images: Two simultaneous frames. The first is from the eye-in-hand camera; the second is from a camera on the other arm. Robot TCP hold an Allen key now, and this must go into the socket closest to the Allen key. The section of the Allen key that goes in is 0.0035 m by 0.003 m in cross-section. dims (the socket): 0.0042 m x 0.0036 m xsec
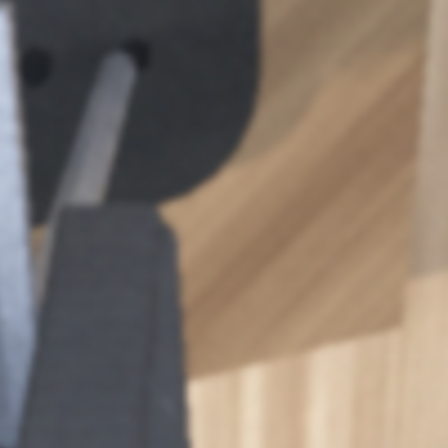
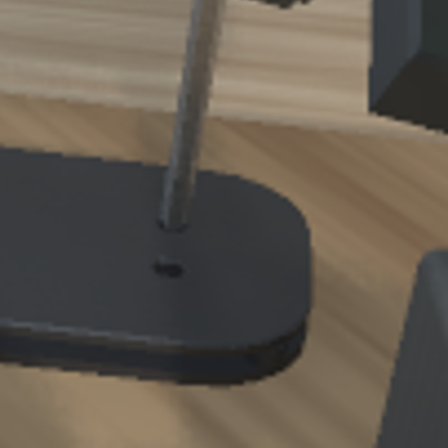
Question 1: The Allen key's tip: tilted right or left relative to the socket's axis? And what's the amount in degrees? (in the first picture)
29° right
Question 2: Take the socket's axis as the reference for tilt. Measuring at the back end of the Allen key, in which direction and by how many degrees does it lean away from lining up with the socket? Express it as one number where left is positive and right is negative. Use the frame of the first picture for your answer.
+29°
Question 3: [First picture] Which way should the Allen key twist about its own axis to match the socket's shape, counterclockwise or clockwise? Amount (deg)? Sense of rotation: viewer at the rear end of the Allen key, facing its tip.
Hard to tell from this view: somewhere between 15° clockwise and 20° counterclockwise. I'd look again from closer, or from another side.
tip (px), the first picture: [118, 66]
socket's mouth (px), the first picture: [135, 58]
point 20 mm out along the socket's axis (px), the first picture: [220, 111]
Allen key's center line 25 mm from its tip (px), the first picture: [94, 149]
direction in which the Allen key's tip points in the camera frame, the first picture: [-0.09, -0.49, 0.87]
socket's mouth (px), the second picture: [172, 223]
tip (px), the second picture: [173, 219]
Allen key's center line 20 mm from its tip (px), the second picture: [189, 127]
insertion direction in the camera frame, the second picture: [-0.09, 0.81, 0.59]
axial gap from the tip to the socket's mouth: 2.2 mm
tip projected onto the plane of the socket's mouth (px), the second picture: [172, 234]
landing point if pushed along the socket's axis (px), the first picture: [110, 61]
